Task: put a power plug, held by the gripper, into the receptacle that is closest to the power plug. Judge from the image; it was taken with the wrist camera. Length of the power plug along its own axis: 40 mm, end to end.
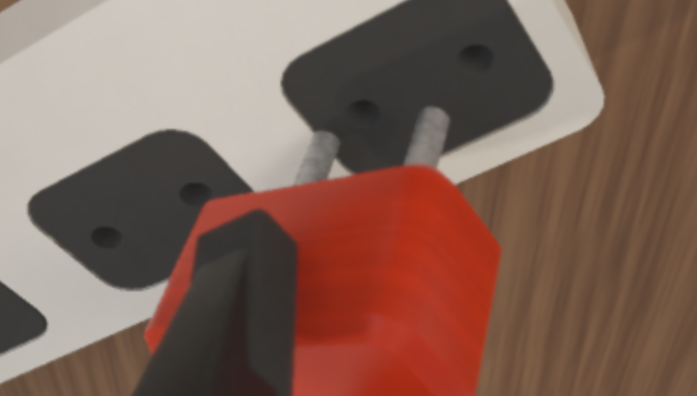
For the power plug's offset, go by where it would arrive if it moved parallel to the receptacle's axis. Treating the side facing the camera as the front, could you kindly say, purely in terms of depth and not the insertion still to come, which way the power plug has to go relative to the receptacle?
Toward the front
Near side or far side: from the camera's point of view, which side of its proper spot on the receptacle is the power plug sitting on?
Far side
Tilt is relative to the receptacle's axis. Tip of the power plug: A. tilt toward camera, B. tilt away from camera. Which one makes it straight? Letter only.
B
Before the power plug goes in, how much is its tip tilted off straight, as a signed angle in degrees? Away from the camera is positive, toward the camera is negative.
-8°
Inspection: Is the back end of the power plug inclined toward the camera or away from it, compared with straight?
The back end is inclined 8° away from the camera.
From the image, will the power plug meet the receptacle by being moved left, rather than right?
No
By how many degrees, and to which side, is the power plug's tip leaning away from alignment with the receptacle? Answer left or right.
18 degrees, right
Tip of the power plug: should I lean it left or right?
Left.
